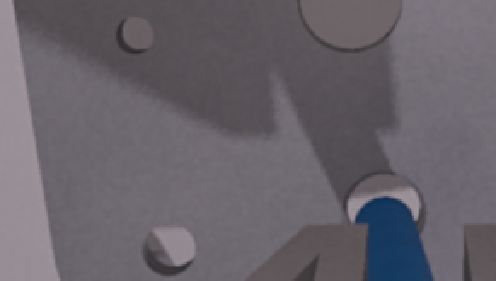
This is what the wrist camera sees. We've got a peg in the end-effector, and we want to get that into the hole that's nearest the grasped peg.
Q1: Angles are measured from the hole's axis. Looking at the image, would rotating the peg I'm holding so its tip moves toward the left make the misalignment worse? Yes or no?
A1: Yes
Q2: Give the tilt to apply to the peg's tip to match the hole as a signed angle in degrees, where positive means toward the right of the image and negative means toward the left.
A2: +4.4°
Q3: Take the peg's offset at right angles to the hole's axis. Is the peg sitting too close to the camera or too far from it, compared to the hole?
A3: Too far
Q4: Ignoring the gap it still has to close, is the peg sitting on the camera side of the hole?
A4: No
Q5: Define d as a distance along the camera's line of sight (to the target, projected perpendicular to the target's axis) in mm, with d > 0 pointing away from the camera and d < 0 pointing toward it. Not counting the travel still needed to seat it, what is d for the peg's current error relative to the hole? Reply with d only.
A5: 0.7
